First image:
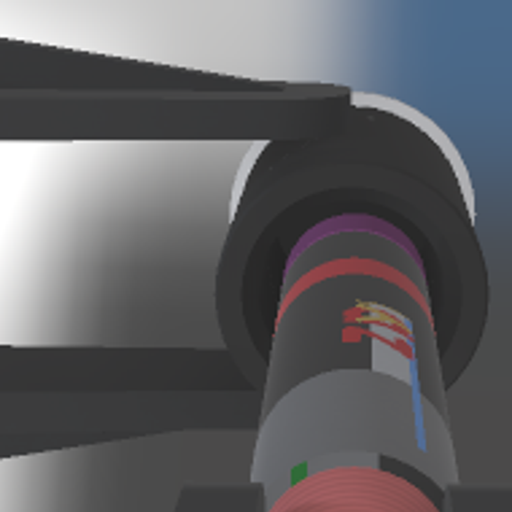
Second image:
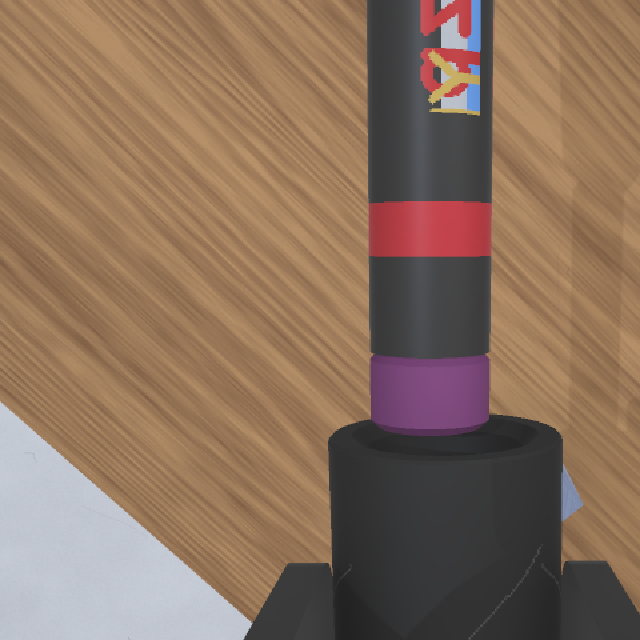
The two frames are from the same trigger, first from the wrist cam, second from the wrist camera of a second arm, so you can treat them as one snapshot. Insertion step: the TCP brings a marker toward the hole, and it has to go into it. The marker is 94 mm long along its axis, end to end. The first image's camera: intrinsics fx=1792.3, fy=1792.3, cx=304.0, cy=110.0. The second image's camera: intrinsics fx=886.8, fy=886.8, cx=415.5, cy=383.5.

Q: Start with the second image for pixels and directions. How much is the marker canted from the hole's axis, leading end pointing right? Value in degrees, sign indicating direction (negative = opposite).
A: -1
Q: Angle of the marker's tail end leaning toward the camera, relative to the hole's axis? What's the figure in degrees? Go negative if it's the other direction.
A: 0
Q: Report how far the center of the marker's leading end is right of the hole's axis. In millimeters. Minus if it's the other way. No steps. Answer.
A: -1.9
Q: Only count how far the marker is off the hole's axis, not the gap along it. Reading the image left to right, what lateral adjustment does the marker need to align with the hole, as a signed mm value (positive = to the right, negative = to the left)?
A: +1.9 mm
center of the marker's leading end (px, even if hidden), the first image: (354, 281)
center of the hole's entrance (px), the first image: (351, 295)
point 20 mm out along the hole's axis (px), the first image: (351, 345)
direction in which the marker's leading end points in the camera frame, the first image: [0.03, -0.15, 0.99]
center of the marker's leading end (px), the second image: (429, 424)
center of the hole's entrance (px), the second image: (444, 433)
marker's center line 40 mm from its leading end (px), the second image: (430, 94)
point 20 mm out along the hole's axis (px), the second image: (442, 273)
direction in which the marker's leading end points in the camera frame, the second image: [0.00, 0.99, 0.16]
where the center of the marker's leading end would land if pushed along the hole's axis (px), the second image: (429, 433)
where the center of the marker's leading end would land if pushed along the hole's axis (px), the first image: (354, 278)
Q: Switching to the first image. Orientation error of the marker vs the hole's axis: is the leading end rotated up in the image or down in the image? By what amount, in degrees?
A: up, 1 deg
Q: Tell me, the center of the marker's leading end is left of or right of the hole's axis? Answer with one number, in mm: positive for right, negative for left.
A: +0.3
